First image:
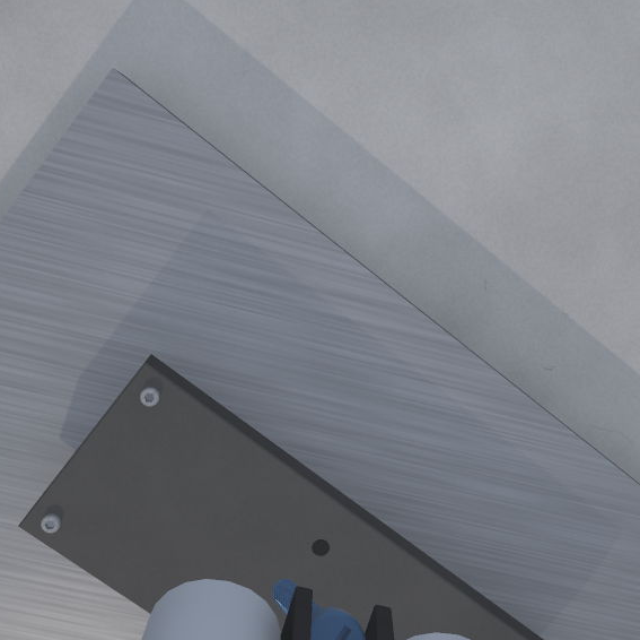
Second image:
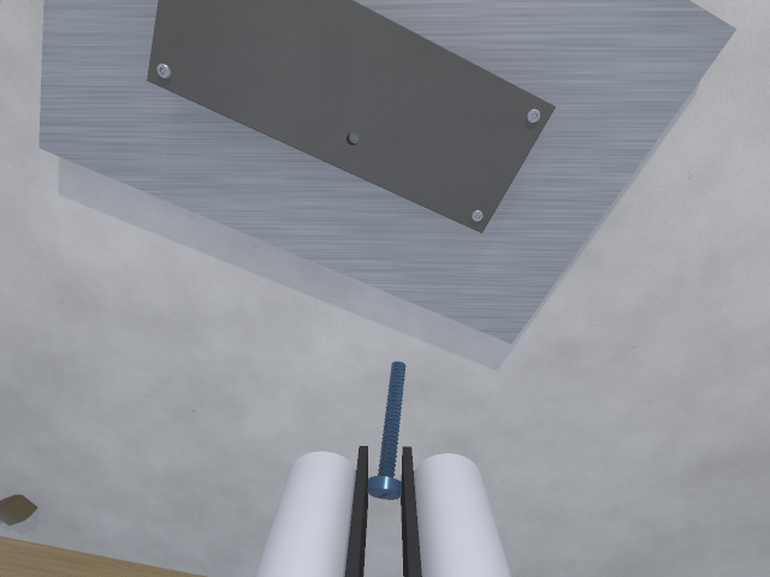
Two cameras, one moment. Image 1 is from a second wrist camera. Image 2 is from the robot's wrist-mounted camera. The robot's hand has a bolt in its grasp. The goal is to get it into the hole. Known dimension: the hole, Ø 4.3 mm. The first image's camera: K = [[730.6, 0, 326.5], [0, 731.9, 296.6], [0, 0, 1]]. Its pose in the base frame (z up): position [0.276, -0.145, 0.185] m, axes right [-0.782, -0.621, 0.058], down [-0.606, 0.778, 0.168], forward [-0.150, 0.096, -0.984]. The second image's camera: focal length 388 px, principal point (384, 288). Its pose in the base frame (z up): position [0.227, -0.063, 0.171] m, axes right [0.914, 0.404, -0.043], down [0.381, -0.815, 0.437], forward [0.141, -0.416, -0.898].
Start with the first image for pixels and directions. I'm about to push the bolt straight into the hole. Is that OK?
Not yet. Tilt the bolt's tail end 11.2° to the left and 20.1° further from the camera, pivoting on its tip. Shift the bolt 6.0 mm to the right and 39.5 mm further from the camera. Then slide it straight in.
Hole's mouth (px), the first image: (320, 547)
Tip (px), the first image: (284, 591)
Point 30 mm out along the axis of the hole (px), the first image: (328, 625)
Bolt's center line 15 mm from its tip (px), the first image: (311, 622)
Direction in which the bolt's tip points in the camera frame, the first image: [-0.23, 0.19, 0.95]
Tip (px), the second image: (398, 364)
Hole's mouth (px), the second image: (352, 139)
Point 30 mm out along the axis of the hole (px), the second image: (339, 148)
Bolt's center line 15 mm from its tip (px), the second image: (390, 438)
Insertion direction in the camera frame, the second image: [0.04, -0.44, 0.90]
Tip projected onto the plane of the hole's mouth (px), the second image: (401, 236)
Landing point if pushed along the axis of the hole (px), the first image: (284, 387)

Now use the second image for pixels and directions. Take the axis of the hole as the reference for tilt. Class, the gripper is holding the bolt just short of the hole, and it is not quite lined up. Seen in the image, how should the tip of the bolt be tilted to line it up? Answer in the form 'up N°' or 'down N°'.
down 22.3°

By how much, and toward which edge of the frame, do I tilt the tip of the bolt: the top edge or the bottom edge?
22.3° toward the bottom edge

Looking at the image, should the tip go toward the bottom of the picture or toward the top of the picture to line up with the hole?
Up

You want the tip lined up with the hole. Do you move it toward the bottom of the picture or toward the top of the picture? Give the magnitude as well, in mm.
35.8 mm up
